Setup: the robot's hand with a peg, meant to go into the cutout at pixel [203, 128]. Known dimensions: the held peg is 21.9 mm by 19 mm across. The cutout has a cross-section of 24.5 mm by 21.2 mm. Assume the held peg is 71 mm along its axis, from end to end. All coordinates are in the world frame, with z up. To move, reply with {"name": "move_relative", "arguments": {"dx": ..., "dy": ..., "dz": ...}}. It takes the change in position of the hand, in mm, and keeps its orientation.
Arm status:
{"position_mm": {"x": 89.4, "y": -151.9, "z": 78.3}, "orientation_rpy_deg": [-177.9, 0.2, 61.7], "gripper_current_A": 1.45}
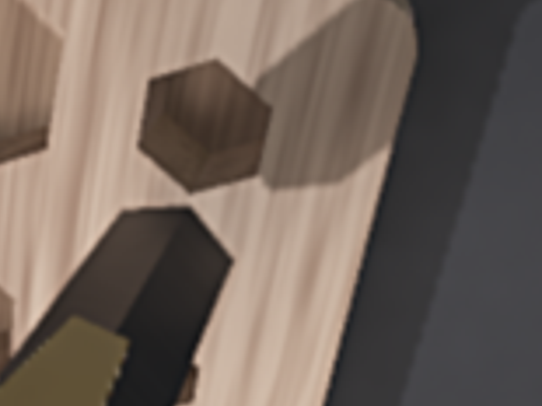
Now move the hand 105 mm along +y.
{"name": "move_relative", "arguments": {"dx": 0.0, "dy": 105.0, "dz": 0.0}}
